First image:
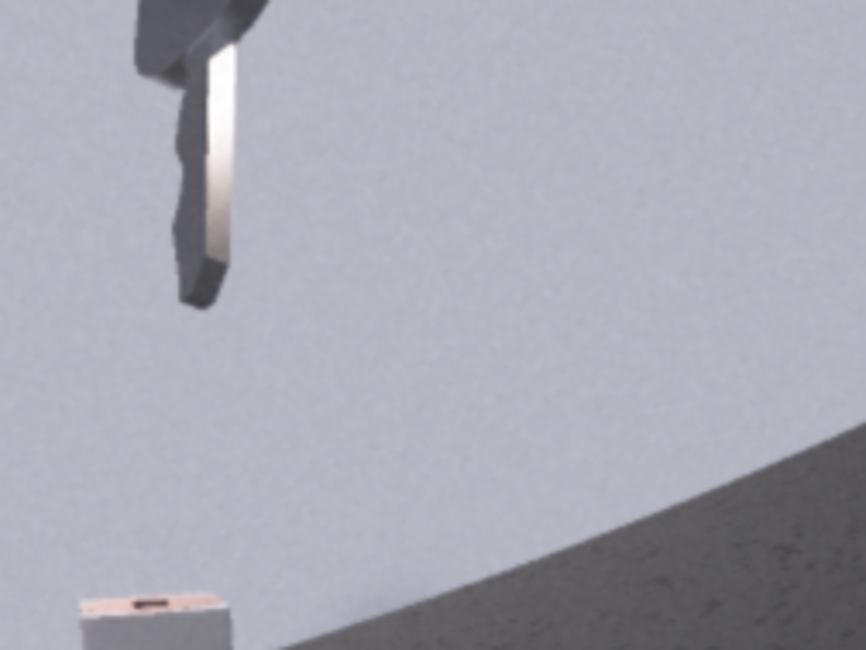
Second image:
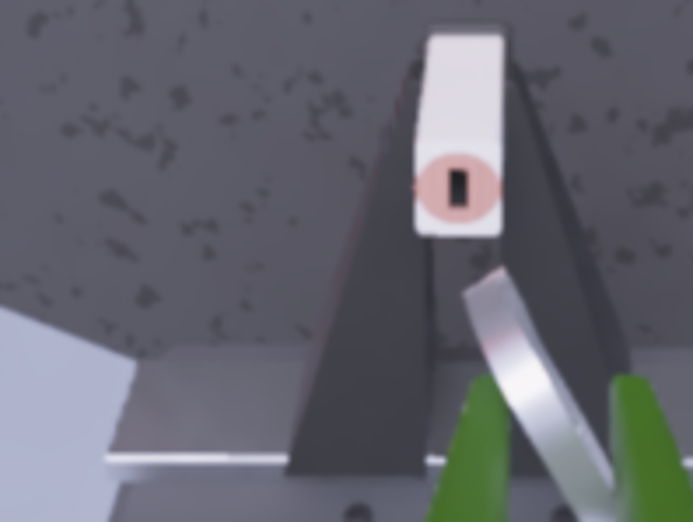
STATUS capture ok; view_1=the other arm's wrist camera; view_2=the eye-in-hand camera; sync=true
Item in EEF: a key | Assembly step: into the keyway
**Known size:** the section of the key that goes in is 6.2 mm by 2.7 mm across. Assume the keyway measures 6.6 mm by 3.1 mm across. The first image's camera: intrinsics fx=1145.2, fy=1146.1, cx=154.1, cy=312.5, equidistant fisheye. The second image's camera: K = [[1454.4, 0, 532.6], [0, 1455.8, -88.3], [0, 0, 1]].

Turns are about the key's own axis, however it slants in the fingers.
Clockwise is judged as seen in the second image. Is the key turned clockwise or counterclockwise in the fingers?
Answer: counterclockwise

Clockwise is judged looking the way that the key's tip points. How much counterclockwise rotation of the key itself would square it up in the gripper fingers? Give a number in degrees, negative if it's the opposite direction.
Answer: -30

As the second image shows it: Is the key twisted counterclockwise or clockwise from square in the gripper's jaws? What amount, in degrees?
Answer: 30 degrees counterclockwise

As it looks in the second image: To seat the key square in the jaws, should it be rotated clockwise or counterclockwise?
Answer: clockwise
